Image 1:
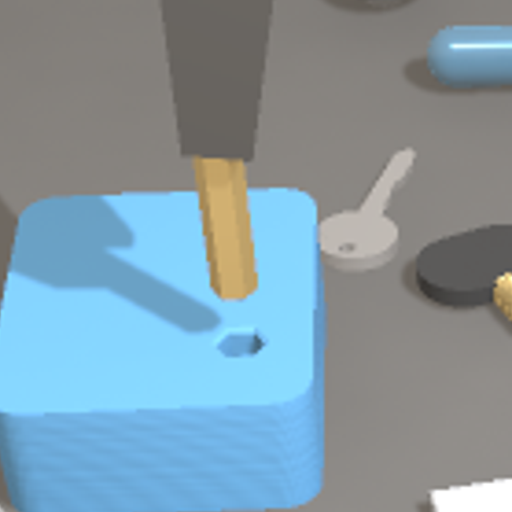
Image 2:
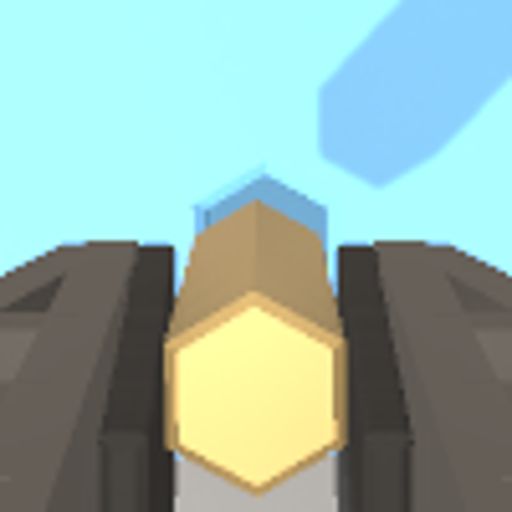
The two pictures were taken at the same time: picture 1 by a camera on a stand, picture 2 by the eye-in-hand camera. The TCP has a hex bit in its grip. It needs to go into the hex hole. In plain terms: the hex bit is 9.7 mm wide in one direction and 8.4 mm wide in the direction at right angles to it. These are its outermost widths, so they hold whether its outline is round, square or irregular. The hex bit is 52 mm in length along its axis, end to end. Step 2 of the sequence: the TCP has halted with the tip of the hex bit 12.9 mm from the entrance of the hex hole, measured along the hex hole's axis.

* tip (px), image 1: [235, 290]
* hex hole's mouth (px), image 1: [240, 341]
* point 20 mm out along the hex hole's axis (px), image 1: [229, 257]
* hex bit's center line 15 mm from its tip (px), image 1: [226, 225]
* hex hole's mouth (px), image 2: [267, 244]
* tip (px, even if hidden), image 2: [257, 270]
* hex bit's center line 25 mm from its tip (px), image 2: [256, 319]
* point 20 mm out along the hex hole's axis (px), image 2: [268, 276]
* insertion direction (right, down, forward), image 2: [0.00, -0.02, 1.00]
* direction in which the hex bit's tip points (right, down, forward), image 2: [0.00, -0.02, 1.00]
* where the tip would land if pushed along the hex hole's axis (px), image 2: [257, 250]
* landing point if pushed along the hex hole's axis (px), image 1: [242, 343]
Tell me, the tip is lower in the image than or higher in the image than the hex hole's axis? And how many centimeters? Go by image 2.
0.04 cm lower
